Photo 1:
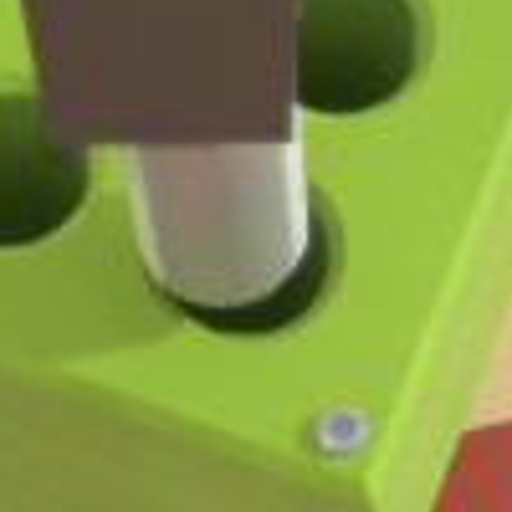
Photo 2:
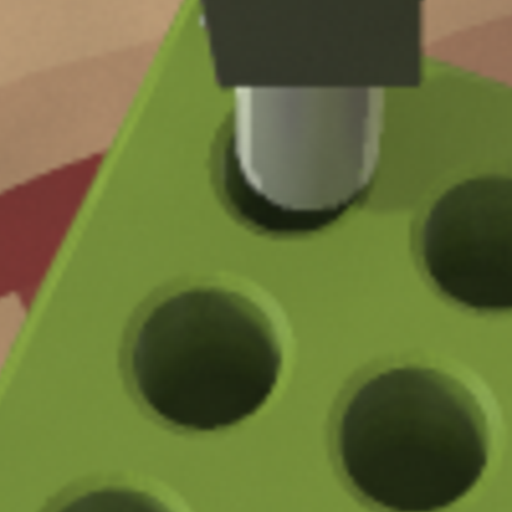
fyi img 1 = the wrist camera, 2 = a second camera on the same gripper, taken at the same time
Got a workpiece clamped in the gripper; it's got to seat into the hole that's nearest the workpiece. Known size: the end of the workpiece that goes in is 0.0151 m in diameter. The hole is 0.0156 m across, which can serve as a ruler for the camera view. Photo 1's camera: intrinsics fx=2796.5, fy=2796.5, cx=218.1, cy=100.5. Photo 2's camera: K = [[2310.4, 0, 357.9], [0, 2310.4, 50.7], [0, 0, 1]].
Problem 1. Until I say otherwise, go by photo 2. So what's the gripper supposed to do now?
Tilt the workpiece's back end 2.1° left, pivoting on its tip. Shift the workpiece 0.002 m left. Then push it straight in.
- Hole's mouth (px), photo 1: (243, 249)
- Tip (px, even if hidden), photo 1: (223, 231)
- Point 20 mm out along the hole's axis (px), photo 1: (239, 156)
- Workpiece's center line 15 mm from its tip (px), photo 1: (212, 159)
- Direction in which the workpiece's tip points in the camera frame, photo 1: [0.06, 0.45, 0.89]
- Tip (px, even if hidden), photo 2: (308, 148)
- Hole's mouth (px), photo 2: (293, 162)
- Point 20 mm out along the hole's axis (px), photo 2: (287, 84)
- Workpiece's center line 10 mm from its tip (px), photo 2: (309, 111)
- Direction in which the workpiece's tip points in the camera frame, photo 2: [-0.03, 0.43, 0.90]
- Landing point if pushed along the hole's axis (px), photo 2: (309, 163)
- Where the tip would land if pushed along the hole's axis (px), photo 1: (224, 248)
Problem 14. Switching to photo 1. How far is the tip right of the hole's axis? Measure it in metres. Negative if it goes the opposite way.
-0.002
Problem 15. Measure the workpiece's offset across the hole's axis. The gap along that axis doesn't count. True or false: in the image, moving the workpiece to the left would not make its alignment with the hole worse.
False
